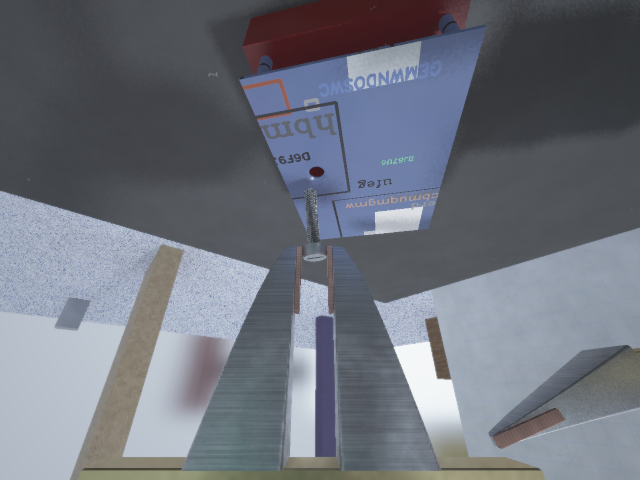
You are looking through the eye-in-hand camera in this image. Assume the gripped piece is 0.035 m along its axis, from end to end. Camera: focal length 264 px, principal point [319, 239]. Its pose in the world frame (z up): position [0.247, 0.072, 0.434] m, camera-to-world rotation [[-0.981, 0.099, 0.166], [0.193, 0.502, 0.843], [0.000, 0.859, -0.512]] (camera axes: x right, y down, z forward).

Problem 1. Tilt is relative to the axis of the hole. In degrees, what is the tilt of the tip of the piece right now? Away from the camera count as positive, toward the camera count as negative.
-8°
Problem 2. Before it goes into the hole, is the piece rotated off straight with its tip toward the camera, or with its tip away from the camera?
It's rotated with its tip toward the camera.
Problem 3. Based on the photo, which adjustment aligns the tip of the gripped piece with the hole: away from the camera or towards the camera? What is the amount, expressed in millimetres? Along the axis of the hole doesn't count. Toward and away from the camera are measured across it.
towards, 6.0 mm
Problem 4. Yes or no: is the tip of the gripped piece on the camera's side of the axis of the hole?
no
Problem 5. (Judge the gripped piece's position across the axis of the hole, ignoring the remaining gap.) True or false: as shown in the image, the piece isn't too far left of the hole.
False
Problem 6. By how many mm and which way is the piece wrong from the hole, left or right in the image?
3.1 mm left
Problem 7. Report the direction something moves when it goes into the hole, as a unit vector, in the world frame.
[0.00, 0.00, -1.00]
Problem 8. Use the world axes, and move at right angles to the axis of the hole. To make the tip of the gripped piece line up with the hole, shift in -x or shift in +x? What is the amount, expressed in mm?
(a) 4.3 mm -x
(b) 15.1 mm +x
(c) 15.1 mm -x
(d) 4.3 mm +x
a
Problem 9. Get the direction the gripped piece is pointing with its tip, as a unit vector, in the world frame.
[0.05, -0.16, -0.99]
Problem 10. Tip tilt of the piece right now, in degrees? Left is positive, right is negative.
+5°
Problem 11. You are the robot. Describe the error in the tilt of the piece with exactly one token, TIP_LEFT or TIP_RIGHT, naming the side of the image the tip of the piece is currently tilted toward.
TIP_LEFT
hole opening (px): [316, 173]
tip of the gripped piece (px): [310, 191]
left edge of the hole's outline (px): [309, 173]
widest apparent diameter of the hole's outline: 15 px
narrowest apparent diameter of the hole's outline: 11 px
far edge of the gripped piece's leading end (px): [310, 194]
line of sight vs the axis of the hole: 45°
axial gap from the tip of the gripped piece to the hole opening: 6.3 mm
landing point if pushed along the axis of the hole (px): [310, 181]
